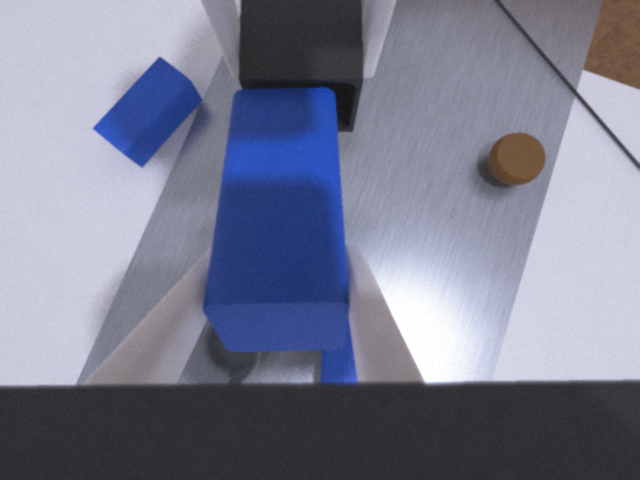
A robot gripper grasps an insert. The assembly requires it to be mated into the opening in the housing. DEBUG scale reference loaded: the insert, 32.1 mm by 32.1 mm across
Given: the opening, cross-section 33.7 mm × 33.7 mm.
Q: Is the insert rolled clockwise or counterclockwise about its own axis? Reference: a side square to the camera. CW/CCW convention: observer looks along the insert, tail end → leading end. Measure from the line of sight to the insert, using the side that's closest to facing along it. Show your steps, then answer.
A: Across its leading end, its midline runs from [239, 129] to [334, 127]
Square to the camera, that would run from [239, 126] to [333, 131]
So it's rolled about 5° counterclockwise
Answer: Counterclockwise

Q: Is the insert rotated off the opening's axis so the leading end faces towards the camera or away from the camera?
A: Away

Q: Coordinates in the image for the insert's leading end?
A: [287, 128]

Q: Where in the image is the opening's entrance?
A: [303, 109]

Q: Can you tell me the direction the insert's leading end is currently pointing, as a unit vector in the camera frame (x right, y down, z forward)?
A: [-0.02, -0.84, 0.54]

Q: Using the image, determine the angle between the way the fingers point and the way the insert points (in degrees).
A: 38°

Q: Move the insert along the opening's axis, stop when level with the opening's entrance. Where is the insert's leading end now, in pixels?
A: [287, 109]

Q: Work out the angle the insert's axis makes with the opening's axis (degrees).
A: 24°
